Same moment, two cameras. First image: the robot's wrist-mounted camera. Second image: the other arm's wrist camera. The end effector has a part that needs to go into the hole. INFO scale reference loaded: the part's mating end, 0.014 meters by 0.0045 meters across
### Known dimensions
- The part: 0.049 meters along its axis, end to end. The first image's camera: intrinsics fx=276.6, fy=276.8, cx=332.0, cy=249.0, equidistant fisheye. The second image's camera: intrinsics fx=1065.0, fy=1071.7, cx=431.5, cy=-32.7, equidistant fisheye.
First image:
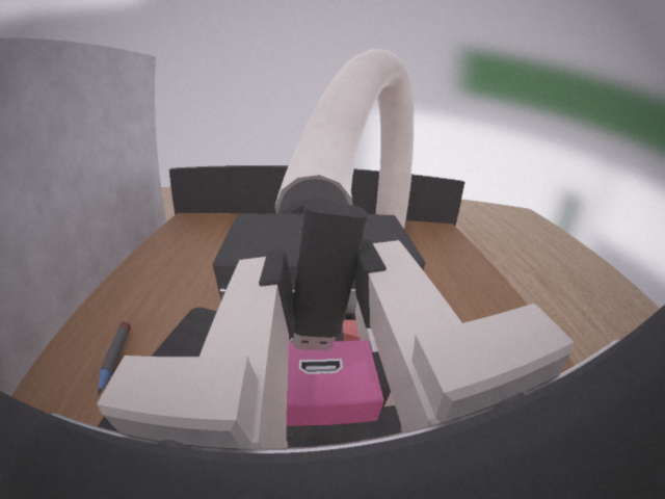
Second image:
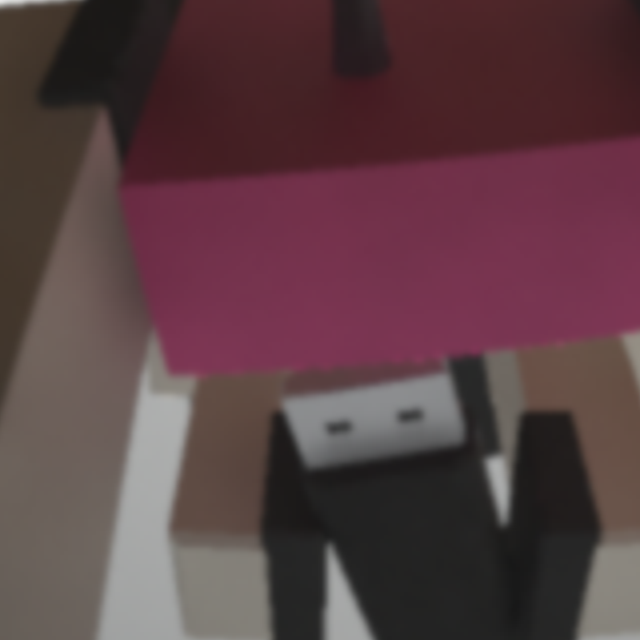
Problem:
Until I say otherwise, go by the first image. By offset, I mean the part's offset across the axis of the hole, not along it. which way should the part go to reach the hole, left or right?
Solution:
right
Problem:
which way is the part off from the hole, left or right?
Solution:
left
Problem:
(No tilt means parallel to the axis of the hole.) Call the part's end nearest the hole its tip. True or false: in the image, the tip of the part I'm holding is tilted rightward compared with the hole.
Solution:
False
